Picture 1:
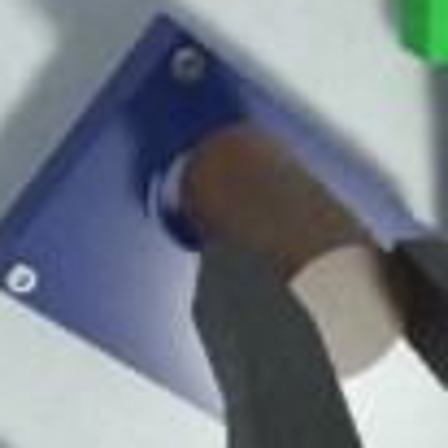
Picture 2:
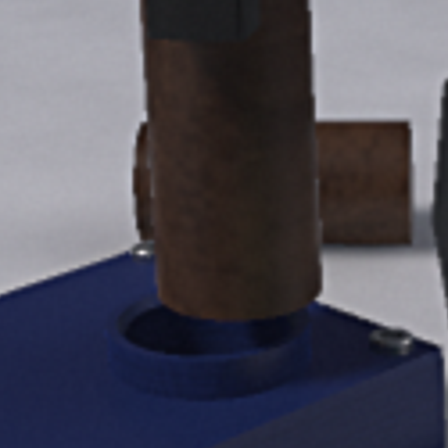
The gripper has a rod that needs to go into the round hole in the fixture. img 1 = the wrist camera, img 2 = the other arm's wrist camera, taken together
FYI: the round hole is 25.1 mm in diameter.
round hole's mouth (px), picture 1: x=219, y=196
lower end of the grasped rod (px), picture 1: x=235, y=182
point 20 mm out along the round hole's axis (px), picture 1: x=250, y=238
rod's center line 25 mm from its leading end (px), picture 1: x=279, y=235
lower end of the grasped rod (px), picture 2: x=239, y=288
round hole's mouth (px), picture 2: x=207, y=319
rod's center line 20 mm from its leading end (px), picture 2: x=233, y=161
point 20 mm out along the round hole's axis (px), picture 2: x=200, y=194
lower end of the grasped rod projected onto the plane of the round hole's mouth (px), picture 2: x=241, y=324
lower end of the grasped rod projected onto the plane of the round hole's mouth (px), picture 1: x=226, y=171
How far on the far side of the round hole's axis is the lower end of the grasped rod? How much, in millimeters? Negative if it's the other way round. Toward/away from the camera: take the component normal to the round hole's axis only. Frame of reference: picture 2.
-2.4
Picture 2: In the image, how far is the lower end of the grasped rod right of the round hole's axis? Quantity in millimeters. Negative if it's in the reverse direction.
5.2
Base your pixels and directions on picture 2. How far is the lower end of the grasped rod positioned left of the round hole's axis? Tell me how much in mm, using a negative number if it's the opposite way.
-5.2
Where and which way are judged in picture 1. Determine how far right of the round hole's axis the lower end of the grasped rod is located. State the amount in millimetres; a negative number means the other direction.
0.9
